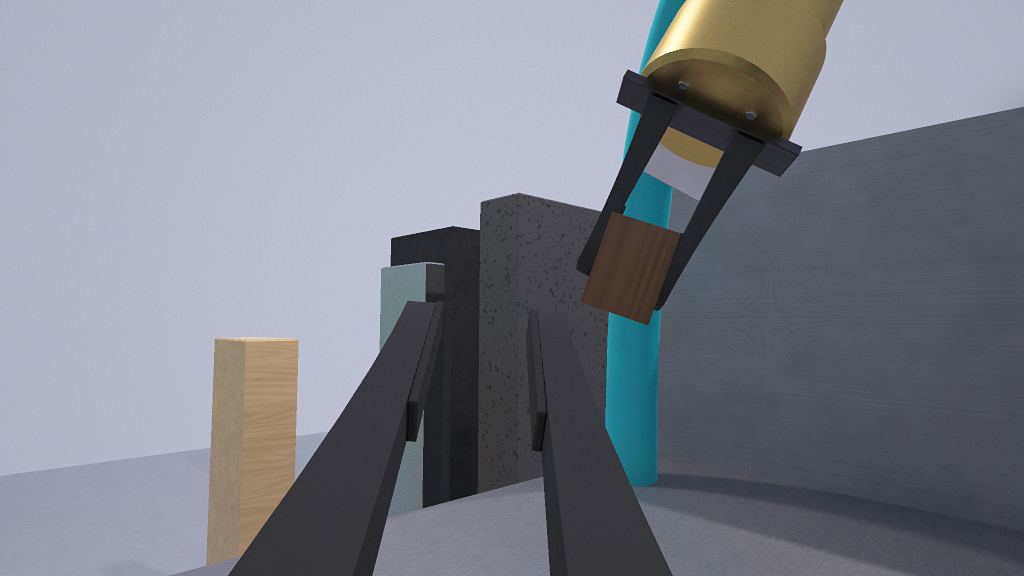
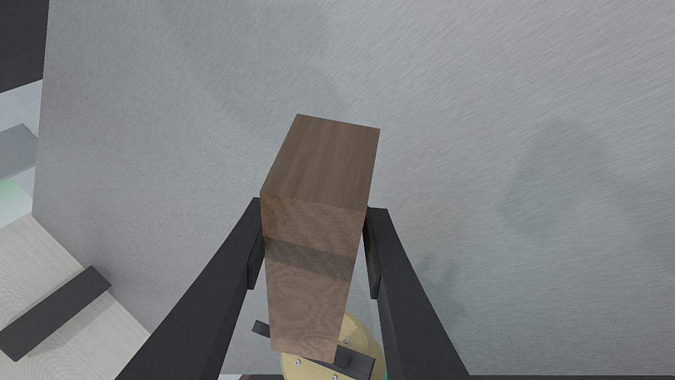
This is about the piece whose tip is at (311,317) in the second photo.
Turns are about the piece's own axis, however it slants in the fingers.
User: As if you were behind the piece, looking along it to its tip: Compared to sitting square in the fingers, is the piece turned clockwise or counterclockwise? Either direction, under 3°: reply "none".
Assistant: Clockwise
